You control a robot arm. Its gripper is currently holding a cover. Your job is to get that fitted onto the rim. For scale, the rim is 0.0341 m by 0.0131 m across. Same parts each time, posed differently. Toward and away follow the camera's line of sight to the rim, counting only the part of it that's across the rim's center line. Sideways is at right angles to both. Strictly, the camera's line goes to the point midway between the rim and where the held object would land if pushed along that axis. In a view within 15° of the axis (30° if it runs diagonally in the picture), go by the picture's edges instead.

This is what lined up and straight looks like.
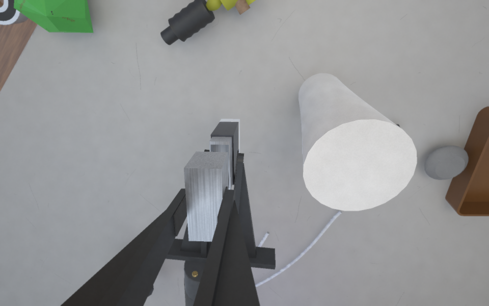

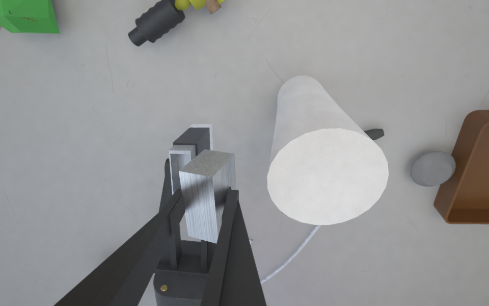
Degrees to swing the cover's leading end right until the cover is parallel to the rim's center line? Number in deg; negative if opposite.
-12
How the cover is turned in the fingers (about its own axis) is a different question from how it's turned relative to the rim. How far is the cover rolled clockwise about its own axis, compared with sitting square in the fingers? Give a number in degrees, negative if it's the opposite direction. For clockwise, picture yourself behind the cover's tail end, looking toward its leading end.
-1
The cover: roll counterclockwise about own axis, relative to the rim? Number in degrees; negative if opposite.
0
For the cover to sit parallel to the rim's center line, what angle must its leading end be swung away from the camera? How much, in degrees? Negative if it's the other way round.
16
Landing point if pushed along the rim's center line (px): (224, 173)

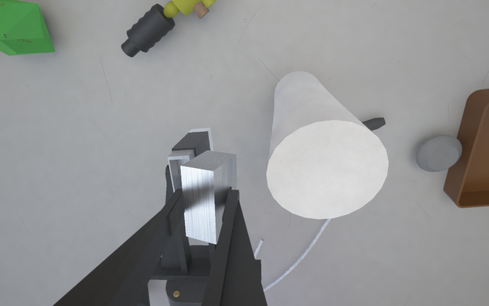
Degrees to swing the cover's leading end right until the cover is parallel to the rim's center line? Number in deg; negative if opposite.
-17
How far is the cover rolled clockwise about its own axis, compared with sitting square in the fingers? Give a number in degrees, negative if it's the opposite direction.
0
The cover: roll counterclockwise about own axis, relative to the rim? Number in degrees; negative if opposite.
-5
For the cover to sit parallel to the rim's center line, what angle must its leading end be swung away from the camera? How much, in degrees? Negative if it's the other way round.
10
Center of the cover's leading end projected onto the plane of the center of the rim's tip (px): (225, 175)

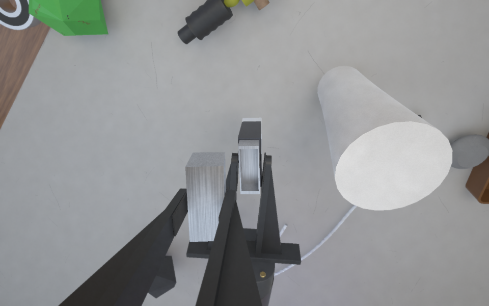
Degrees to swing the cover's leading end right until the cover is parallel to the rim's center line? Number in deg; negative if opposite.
4
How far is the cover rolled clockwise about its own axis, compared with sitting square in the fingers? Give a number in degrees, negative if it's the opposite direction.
0
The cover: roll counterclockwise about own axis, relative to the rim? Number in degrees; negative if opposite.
-2
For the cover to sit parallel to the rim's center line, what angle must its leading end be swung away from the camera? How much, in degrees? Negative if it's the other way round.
-7
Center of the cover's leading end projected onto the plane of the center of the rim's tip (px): (217, 165)

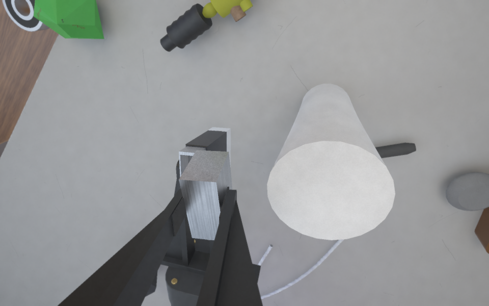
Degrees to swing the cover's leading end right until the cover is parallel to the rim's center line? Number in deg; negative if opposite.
2
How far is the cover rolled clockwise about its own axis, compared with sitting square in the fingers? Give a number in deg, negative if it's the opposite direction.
-2
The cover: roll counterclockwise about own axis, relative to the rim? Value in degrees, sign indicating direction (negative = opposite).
1
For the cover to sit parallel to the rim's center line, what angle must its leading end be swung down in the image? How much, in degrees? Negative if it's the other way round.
16
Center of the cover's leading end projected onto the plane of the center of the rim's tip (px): (225, 169)

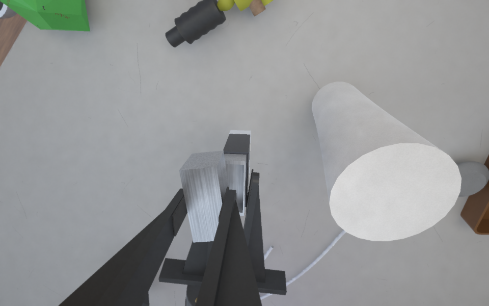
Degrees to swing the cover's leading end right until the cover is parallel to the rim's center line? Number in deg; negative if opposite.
-1
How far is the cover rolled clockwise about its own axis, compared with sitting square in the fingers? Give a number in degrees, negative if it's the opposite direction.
-7
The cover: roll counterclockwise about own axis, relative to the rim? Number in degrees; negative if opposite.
8
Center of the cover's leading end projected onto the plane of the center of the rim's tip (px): (214, 181)

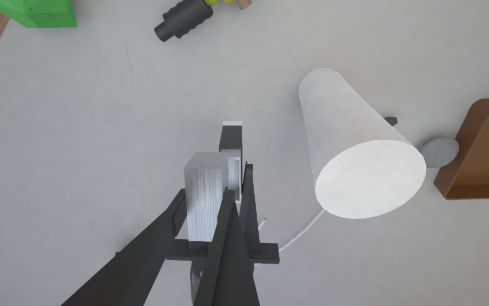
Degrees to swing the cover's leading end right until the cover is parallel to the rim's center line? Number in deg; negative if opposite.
-5
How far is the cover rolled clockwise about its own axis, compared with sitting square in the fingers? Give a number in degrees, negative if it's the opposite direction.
0
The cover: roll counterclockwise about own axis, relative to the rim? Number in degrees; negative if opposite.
0
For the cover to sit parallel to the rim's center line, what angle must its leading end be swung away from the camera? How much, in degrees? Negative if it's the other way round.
-6
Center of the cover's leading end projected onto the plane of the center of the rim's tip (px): (216, 166)

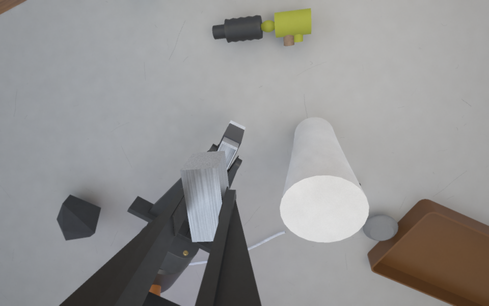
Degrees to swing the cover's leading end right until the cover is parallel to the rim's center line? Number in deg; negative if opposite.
0
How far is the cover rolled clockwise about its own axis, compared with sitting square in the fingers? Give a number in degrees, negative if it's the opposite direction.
-5
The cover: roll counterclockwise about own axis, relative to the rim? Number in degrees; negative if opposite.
30
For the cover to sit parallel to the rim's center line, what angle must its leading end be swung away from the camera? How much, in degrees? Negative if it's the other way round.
1
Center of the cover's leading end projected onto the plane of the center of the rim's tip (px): (226, 151)
